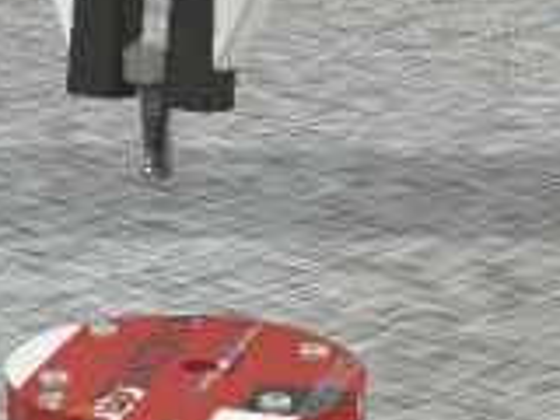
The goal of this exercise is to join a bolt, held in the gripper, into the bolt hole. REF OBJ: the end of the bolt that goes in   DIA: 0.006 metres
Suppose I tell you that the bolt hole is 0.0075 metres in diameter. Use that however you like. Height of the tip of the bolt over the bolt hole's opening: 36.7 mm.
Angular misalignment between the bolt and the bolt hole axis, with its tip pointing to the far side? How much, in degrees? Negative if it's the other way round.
-2
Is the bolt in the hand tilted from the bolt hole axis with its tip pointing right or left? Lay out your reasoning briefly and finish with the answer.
Tip at [159, 178]
20 mm back along its center line: [153, 70]
If it were straight, that would be at [160, 70]
The difference has a component of 7.3 px left
At about 5.58 px/mm, that's 7.3 / 5.58 = 1.3 mm
Its top leans asin(1.3 / 20) = 4° that way, so its tip points right
Answer: right
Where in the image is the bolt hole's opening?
[199, 366]
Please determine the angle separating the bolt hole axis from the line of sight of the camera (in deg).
71
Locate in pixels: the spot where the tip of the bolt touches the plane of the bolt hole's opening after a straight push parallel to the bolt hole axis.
[156, 368]
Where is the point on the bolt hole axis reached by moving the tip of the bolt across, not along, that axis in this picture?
[202, 175]
